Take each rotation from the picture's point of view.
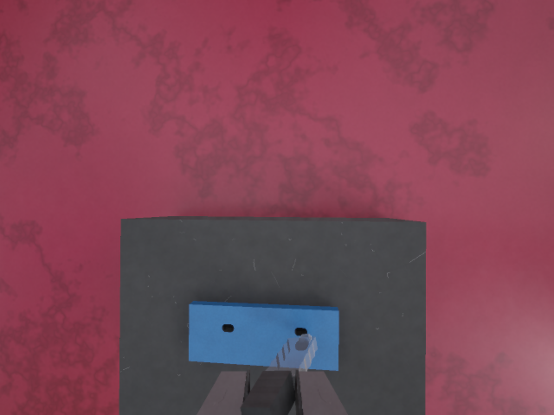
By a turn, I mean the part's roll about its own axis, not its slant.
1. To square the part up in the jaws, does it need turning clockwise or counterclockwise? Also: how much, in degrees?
11° clockwise
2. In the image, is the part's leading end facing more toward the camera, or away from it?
Away
